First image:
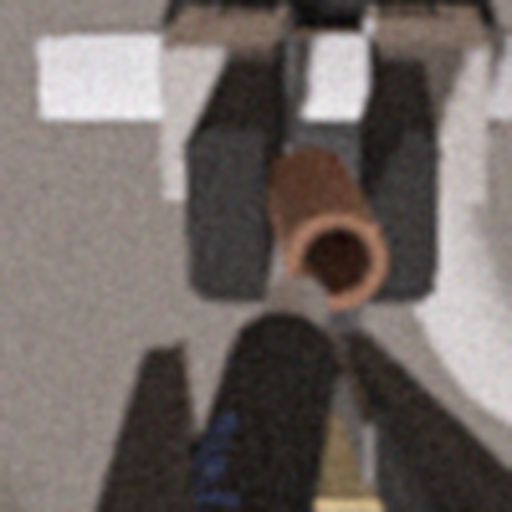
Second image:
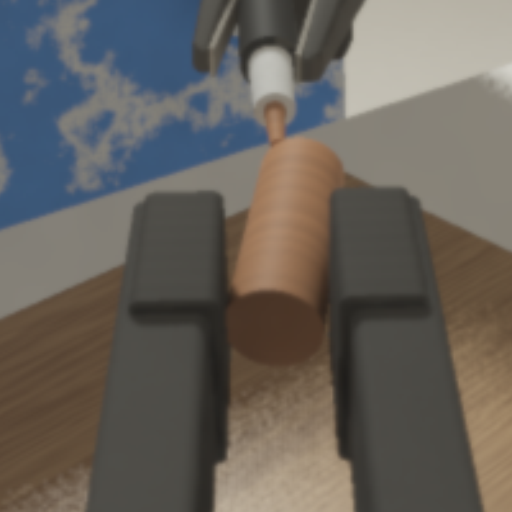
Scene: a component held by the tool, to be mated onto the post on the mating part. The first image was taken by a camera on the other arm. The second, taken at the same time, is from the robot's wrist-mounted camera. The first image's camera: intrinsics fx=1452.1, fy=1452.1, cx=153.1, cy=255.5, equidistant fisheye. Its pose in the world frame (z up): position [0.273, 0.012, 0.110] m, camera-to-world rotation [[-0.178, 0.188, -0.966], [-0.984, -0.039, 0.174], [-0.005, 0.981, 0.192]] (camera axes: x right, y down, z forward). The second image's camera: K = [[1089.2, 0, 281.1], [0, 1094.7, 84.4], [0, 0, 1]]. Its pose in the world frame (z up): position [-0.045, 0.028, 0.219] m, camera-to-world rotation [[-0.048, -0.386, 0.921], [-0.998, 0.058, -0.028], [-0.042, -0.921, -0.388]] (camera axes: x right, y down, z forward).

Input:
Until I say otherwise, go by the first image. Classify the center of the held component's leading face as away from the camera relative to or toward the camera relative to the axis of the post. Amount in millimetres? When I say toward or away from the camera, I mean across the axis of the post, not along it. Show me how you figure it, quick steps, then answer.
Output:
Leading end at (336, 261), post at (303, 274)
Gap along the axis ≈ 10.4 mm
Pushed straight on, it lands at (331, 291)
Its miss has a component of 10.5 px away from the camera
Scale that way ≈ 8.12 px/mm
Offset = 10.5 / 8.12 = 1.3 mm
So: away, 1.3 mm
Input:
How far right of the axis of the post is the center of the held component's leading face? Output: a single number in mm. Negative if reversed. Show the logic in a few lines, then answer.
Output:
Leading end at (336, 261), post at (303, 274)
Gap along the axis ≈ 10.4 mm
Pushed straight on, it lands at (331, 291)
Its miss has a component of 30.6 px right
Scale that way ≈ 8.66 px/mm
Offset = 30.6 / 8.66 = 3.5 mm
So: 3.5
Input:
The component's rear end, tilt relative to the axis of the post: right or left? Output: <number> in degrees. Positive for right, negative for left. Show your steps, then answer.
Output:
Leading end at (336, 261)
30 mm back along its center line: (311, 194)
If it were straight, that would be at (349, 191)
The difference has a component of 36.4 px left
At about 7.05 px/mm, that's 36.4 / 7.05 = 5.2 mm
Its rear end leans asin(5.2 / 30) = 10° that way, so its leading end points right
So: -10
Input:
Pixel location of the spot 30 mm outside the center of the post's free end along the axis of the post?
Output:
(321, 199)
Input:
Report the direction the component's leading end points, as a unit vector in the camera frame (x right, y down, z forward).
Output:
[0.00, 0.31, -0.95]
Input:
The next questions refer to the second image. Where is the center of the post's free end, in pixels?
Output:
(277, 144)
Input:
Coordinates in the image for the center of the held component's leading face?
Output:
(302, 172)
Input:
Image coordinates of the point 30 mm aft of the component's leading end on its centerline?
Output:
(276, 311)
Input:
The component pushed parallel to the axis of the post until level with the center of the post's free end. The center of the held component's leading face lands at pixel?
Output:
(298, 133)
